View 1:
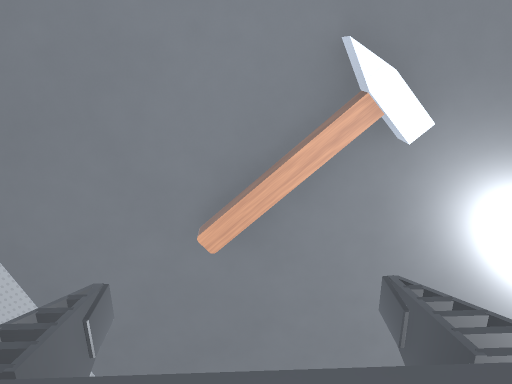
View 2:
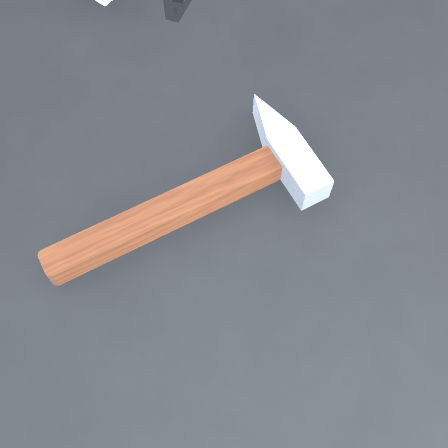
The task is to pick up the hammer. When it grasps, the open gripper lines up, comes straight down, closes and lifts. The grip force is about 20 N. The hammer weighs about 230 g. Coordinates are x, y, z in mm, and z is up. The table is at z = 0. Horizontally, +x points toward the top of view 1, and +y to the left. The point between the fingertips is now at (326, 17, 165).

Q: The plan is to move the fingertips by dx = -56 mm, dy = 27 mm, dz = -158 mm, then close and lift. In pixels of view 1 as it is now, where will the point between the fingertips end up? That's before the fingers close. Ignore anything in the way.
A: (209, 237)

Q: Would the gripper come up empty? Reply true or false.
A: true

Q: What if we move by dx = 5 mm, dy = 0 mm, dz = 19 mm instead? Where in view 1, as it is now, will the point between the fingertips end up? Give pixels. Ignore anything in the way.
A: (248, 321)

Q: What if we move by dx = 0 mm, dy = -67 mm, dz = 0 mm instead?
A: (455, 292)
